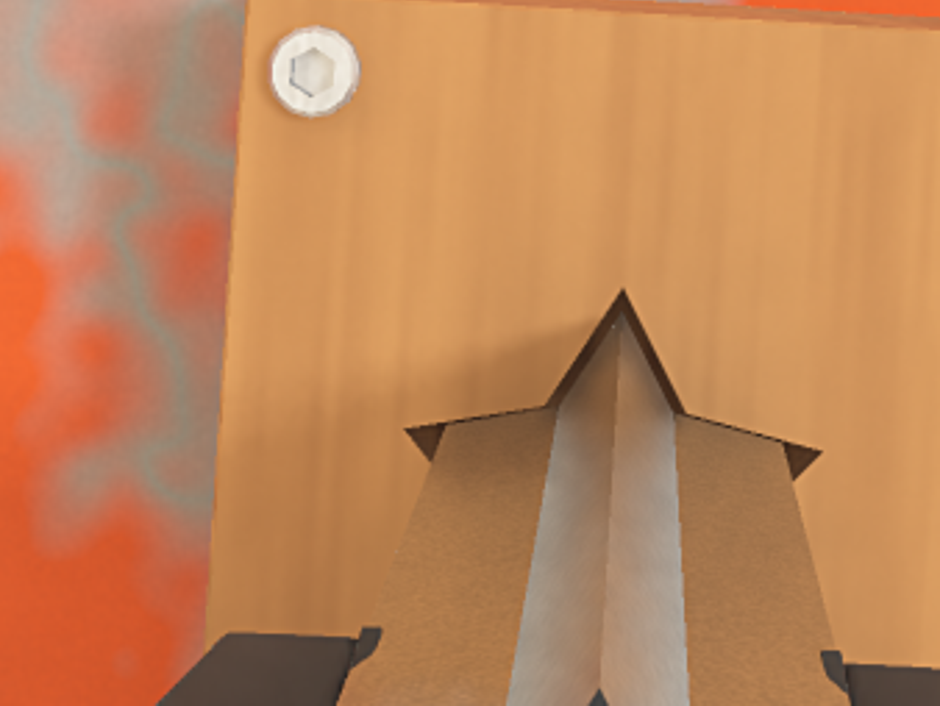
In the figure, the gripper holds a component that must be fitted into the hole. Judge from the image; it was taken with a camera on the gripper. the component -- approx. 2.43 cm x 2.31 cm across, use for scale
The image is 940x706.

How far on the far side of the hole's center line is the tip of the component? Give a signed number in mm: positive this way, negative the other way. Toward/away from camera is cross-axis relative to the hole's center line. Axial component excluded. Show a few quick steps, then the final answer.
Tip at (611, 488), hole at (609, 508)
Gap along the axis ≈ 0.2 mm
Pushed straight in, it lands at (611, 488)
Its miss has a component of 20.7 px to the near side
Scale that way ≈ 13.91 px/mm
Offset = 20.7 / 13.91 = 1.5 mm
=> -1.5

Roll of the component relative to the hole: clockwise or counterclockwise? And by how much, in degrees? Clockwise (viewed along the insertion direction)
0°
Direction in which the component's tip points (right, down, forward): [-0.02, 0.02, 1.00]
